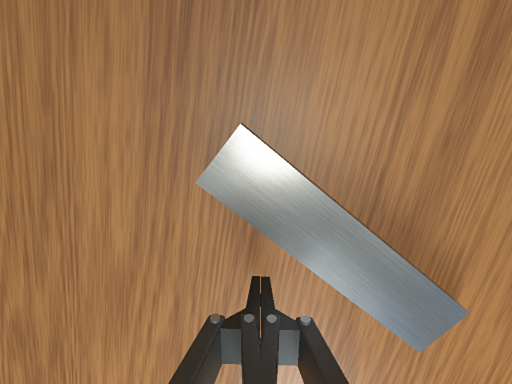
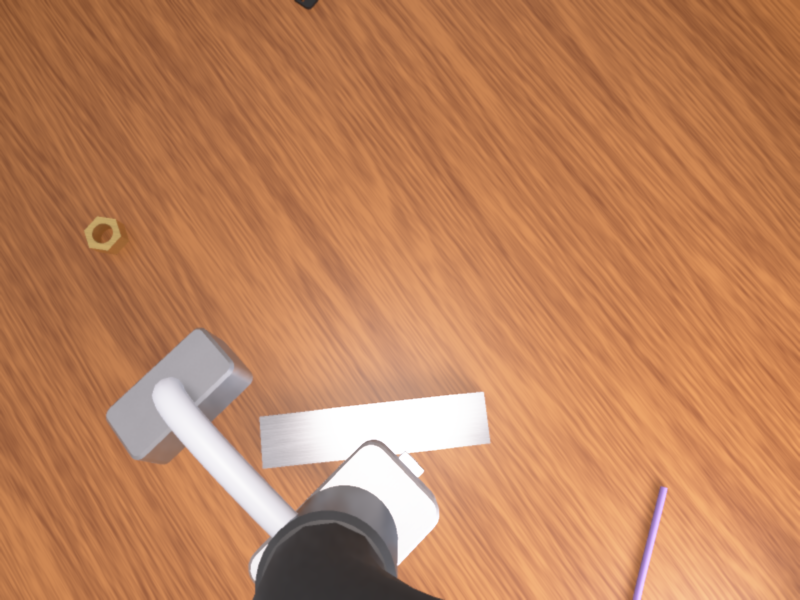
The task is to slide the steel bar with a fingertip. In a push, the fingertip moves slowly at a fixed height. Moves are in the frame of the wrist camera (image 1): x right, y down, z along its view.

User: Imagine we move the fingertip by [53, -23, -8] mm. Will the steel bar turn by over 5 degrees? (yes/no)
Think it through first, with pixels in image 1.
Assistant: The push goes from [260, 290] to [355, 255].
In image 1, it goes mostly right.
The center of mass is at [337, 246].
The push's line passes below the center of mass.
Pushing right, below the center of mass, turns it counterclockwise.
Answer: yes
